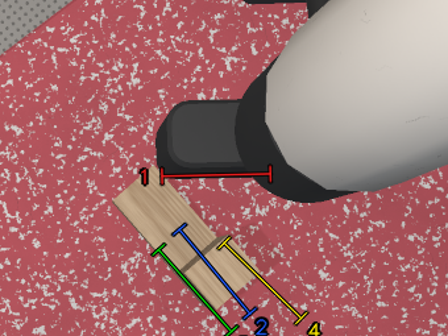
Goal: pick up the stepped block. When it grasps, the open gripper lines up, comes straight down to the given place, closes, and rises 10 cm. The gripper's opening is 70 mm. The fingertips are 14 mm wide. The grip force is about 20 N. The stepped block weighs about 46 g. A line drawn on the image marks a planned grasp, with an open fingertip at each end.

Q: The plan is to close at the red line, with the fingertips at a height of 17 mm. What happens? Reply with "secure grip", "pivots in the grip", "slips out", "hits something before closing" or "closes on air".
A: closes on air
